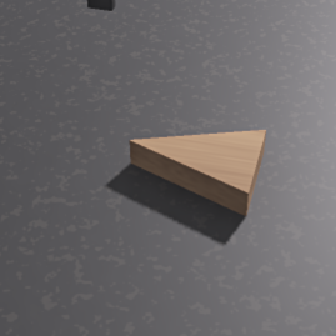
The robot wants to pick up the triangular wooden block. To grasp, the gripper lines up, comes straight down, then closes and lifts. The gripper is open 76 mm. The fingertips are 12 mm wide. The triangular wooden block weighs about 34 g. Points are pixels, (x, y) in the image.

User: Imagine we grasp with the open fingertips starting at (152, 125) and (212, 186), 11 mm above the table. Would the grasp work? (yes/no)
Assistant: no
